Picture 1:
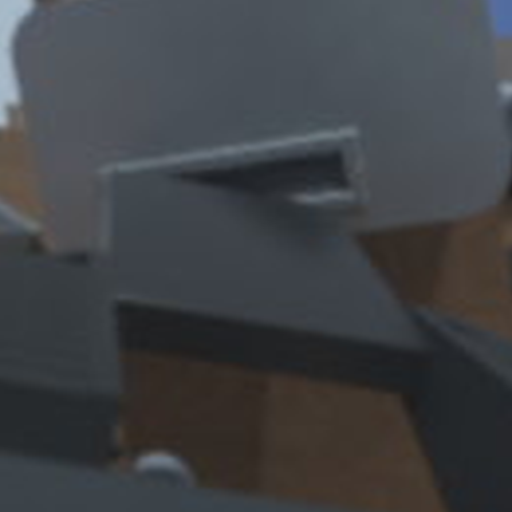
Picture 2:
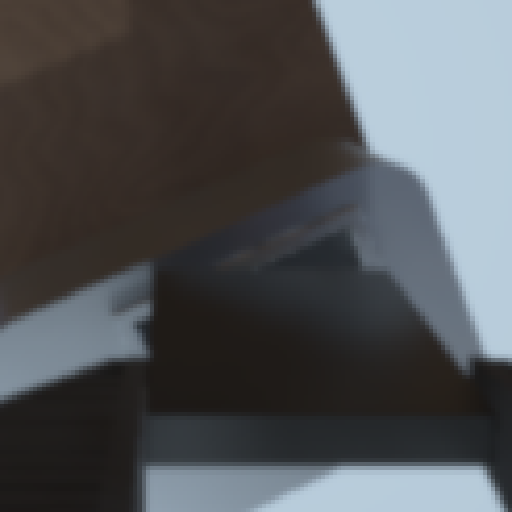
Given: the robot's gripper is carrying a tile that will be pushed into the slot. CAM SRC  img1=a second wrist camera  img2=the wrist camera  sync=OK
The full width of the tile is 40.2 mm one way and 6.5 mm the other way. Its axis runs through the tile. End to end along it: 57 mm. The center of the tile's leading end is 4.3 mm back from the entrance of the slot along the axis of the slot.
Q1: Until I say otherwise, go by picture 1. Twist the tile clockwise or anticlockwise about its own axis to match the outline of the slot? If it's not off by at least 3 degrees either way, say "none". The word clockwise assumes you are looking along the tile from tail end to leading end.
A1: Anticlockwise

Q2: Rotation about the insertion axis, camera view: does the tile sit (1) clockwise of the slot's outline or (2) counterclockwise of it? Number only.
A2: 1

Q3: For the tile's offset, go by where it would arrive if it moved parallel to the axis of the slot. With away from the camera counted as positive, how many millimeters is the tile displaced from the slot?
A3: 2.5 mm

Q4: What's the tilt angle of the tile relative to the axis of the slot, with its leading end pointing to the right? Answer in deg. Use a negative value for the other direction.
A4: -10

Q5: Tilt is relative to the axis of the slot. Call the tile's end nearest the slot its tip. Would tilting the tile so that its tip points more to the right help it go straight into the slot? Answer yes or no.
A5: yes

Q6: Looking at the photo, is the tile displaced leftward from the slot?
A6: Yes

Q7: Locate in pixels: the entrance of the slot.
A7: [231, 187]

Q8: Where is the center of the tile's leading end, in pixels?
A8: [216, 204]

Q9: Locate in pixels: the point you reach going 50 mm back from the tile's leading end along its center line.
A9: [256, 321]

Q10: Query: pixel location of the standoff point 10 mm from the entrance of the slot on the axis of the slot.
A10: [228, 202]

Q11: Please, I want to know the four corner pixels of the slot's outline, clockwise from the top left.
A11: [118, 183], [342, 149], [349, 192], [126, 224]

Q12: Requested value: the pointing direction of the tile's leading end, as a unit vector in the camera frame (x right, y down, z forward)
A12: [0.00, -0.17, 0.99]

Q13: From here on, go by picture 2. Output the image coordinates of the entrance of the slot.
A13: [251, 294]

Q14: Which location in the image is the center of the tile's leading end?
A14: [269, 287]

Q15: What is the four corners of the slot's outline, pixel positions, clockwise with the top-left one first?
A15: [134, 323], [349, 225], [364, 265], [151, 363]

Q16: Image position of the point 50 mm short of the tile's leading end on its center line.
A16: [311, 413]

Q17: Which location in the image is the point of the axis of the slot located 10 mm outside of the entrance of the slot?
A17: [267, 312]

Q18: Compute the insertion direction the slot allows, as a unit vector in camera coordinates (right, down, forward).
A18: [-0.18, -0.15, 0.97]

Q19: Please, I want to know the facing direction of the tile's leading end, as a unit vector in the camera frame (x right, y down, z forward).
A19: [0.00, -0.17, 0.99]

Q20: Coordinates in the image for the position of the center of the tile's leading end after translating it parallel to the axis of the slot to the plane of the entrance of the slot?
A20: [262, 279]

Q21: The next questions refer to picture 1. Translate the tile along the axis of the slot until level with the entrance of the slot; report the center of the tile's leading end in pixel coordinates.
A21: [218, 198]
